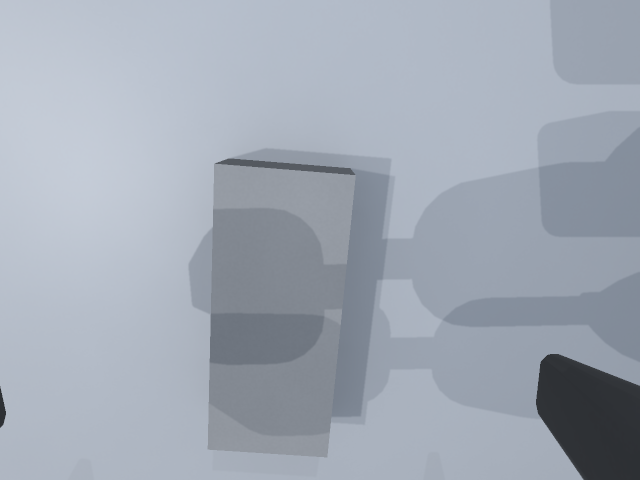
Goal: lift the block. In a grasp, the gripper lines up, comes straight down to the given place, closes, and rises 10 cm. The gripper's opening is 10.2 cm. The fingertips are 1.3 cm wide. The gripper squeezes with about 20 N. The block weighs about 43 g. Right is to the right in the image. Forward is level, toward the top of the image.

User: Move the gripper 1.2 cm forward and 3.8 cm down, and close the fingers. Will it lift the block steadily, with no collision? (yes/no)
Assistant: yes
